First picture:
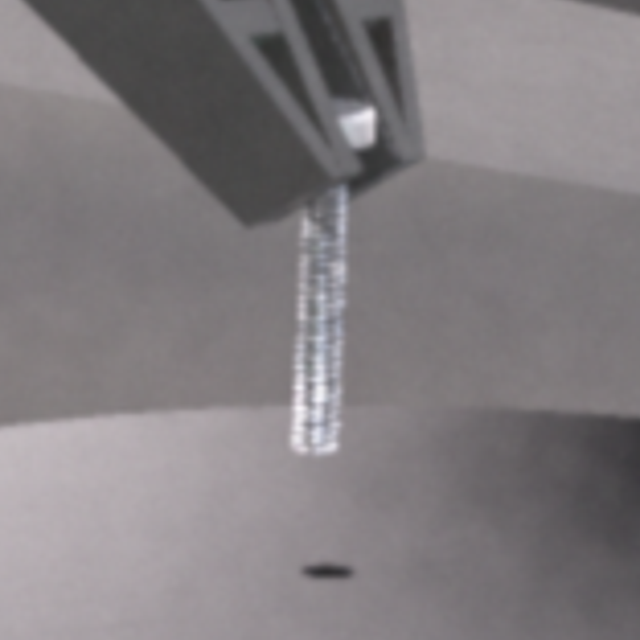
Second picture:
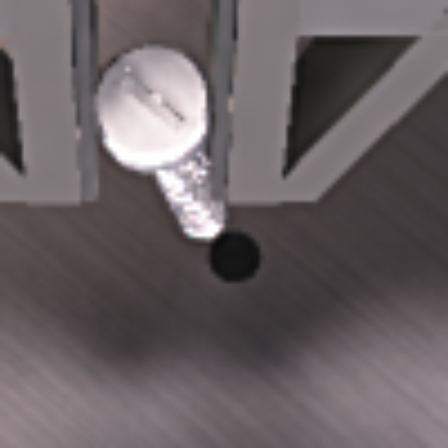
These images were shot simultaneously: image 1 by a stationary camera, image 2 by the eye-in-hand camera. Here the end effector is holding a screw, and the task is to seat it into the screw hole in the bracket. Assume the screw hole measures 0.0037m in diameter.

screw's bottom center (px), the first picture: x=315, y=448
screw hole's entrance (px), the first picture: x=327, y=571
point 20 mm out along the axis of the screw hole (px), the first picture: x=338, y=287
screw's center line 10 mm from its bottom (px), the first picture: x=321, y=307
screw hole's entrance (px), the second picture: x=234, y=256
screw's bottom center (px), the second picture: x=203, y=215
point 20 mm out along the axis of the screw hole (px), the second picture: x=233, y=169
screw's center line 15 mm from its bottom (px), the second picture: x=173, y=151
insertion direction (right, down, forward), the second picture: [0.06, 0.13, 0.99]
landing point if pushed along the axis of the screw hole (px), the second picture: x=206, y=251
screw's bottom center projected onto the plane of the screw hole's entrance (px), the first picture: x=310, y=577
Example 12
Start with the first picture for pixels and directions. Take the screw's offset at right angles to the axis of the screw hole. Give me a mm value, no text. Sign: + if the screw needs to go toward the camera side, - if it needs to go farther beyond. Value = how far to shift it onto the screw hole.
-2
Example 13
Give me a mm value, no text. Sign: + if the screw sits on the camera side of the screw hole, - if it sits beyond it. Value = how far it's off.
2
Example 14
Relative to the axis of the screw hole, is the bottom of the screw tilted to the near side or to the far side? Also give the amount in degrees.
5° to the far side
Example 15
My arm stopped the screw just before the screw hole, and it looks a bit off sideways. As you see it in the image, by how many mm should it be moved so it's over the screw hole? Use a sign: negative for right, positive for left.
-1 mm
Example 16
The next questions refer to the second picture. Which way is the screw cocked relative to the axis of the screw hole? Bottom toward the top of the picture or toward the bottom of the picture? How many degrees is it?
3° up
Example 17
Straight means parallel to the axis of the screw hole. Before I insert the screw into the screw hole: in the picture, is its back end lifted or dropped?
Dropped
